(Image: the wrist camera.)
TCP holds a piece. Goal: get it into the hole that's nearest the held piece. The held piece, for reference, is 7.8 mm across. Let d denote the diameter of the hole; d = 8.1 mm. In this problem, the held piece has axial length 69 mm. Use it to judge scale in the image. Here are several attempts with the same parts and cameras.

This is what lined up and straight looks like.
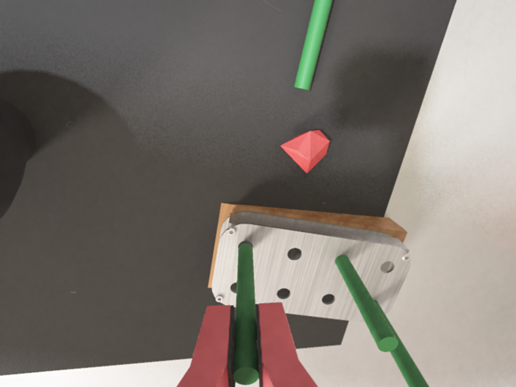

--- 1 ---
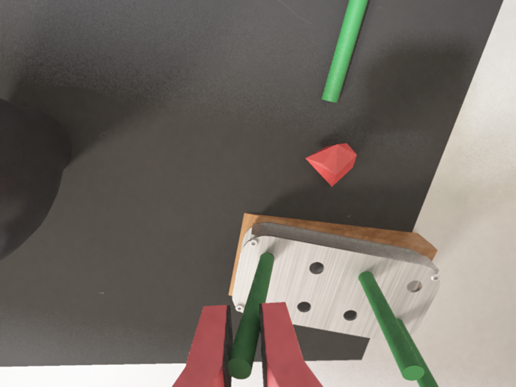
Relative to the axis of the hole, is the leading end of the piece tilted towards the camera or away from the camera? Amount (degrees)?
7 deg away
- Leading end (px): [266, 259]

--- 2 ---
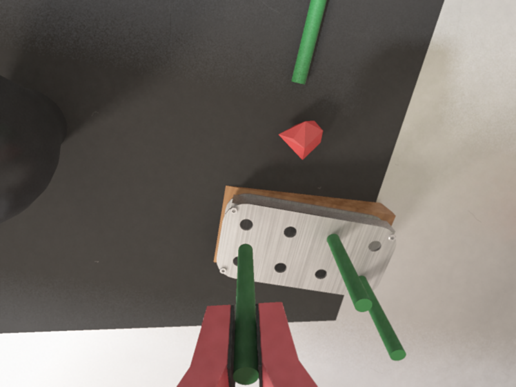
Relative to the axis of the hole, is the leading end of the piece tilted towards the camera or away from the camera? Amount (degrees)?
2 deg away
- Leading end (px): [245, 249]

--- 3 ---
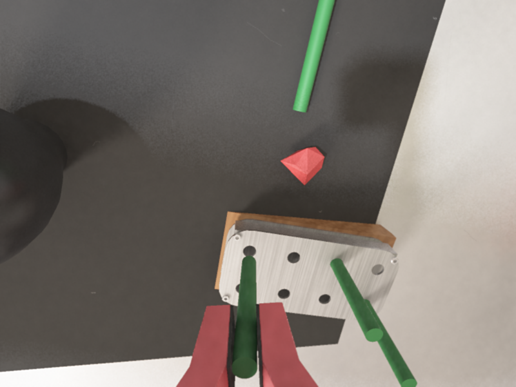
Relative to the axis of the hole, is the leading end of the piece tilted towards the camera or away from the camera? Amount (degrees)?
8 deg away
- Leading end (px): [249, 262]

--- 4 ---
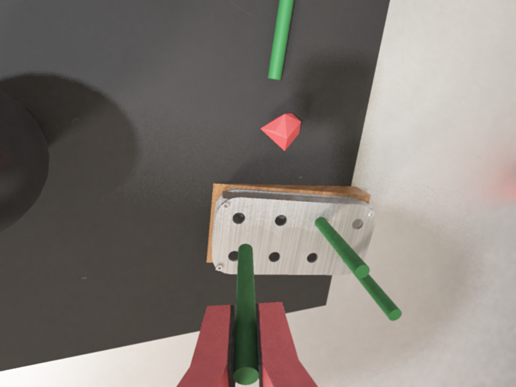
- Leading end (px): [245, 249]

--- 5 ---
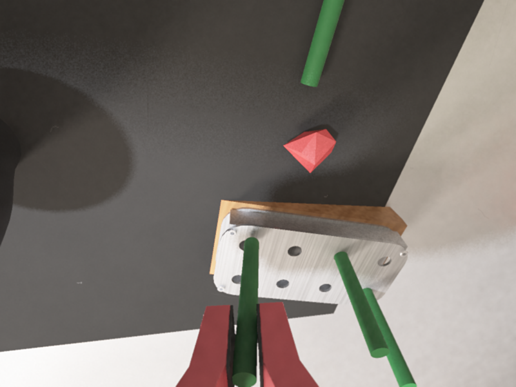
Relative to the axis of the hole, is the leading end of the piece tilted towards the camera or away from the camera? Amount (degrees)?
6 deg away
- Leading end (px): [251, 243]

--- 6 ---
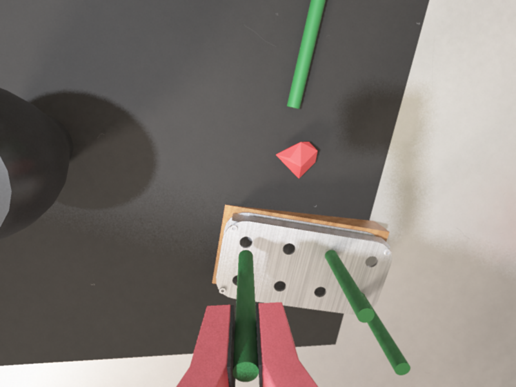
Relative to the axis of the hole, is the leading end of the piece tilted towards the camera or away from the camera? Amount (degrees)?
0 deg
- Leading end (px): [245, 256]

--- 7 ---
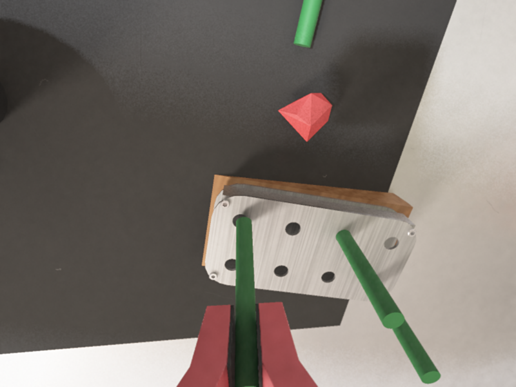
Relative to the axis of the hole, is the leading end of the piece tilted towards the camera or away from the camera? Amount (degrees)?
20 deg towards
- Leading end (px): [244, 222]
